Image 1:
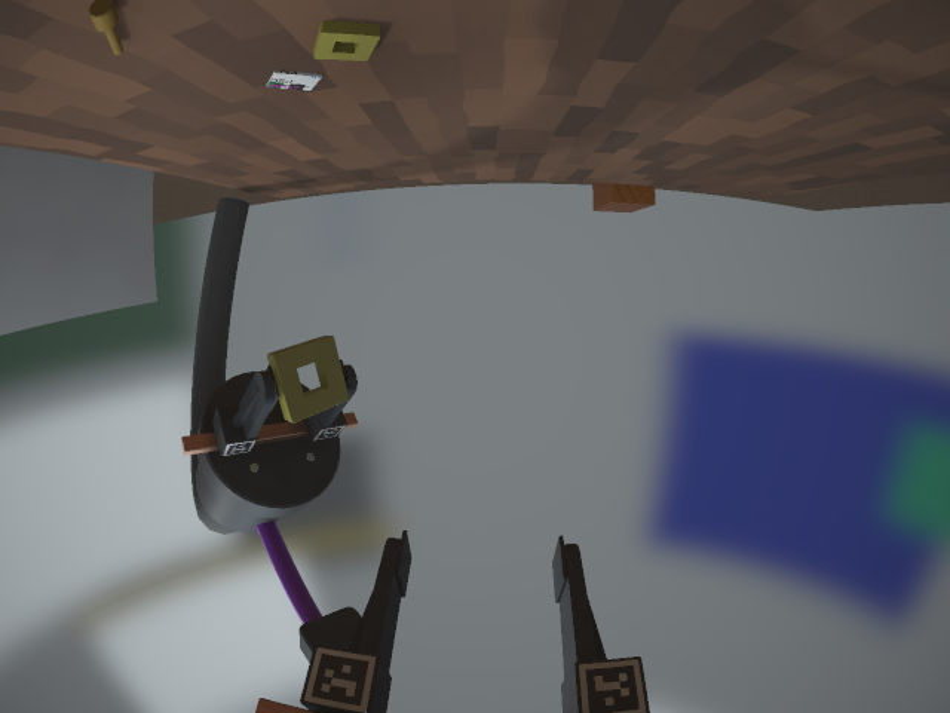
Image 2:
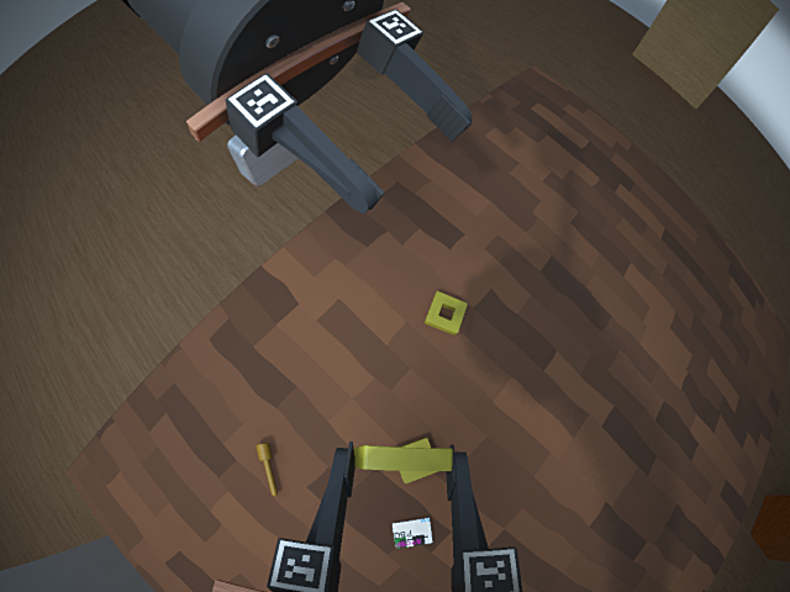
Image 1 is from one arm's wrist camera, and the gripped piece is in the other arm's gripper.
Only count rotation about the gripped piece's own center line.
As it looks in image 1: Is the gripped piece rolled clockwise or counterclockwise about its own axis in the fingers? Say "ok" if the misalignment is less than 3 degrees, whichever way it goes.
counterclockwise
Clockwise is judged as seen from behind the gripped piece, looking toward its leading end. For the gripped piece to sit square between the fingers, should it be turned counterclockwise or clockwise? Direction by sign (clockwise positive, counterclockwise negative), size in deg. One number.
-13.4
